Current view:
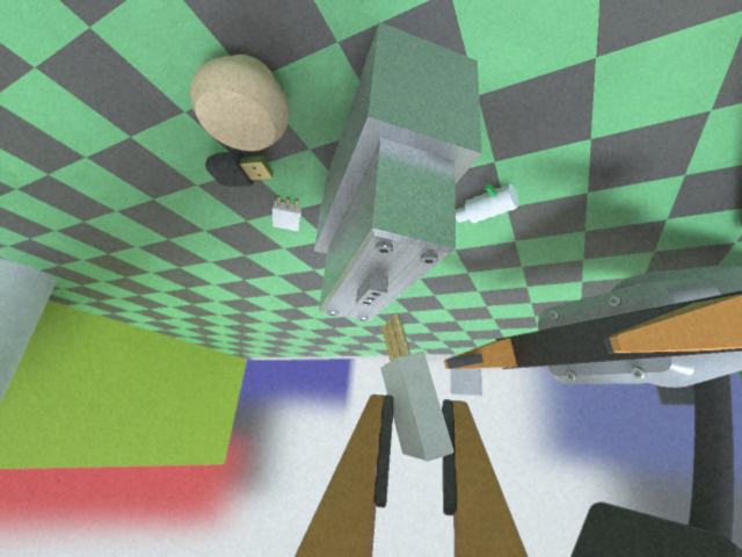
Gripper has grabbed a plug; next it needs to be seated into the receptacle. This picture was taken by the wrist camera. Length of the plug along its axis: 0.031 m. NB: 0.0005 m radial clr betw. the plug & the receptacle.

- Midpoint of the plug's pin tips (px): (389, 320)
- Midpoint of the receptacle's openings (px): (370, 299)
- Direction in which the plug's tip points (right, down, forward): [-0.25, -0.92, 0.30]
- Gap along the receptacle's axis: 17.0 mm
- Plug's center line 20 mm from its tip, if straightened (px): (383, 407)
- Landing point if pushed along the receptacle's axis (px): (393, 258)
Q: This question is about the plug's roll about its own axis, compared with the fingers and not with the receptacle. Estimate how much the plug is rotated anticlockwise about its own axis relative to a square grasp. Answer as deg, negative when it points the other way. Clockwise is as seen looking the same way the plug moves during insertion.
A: -20
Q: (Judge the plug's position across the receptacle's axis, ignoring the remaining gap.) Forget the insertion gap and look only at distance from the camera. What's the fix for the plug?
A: Move it away from the camera.
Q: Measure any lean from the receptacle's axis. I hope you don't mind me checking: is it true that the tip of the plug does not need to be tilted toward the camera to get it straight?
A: Yes
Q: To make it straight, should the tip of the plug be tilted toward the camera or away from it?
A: The tip should be tilted 6° away from the camera.
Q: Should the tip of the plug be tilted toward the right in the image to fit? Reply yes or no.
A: yes
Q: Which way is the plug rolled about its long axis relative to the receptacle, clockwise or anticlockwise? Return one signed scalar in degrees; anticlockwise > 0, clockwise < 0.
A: 6
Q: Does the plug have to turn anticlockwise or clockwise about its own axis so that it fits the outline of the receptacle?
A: Clockwise
